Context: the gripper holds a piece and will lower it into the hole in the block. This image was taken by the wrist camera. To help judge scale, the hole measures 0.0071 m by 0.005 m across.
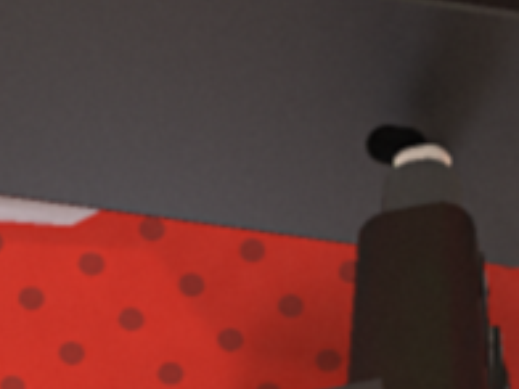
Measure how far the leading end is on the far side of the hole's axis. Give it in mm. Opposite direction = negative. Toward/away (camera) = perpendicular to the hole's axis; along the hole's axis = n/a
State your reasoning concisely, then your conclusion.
Leading end at (421, 163), hole at (396, 146)
Gap along the axis ≈ 1.1 mm
Pushed straight in, it lands at (421, 159)
Its miss has a component of 13.8 px away from the camera
Scale that way ≈ 7.91 px/mm
Offset = 13.8 / 7.91 = 1.7 mm
So: 1.7
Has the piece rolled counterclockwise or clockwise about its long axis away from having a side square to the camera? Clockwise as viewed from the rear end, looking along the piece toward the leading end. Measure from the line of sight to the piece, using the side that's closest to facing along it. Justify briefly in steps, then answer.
Across its leading end, its midline runs from (394, 168) to (449, 158)
Square to the camera, that would run from (394, 163) to (449, 163)
So it's rolled about 12° counterclockwise
So: counterclockwise
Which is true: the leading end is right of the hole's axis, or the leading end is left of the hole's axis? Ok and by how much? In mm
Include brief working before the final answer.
Leading end at (421, 163), hole at (396, 146)
Gap along the axis ≈ 1.1 mm
Pushed straight in, it lands at (421, 159)
Its miss has a component of 24.4 px right
Scale that way ≈ 8.52 px/mm
Offset = 24.4 / 8.52 = 2.9 mm
So: right, 2.9 mm
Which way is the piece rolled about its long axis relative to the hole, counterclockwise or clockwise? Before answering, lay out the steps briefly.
Across its leading end, its midline runs from (394, 168) to (449, 158)
Matched to the hole, that would run from (394, 159) to (449, 167)
So it's rolled about 21° counterclockwise
So: counterclockwise
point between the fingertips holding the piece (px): (434, 302)
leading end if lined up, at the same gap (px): (396, 150)
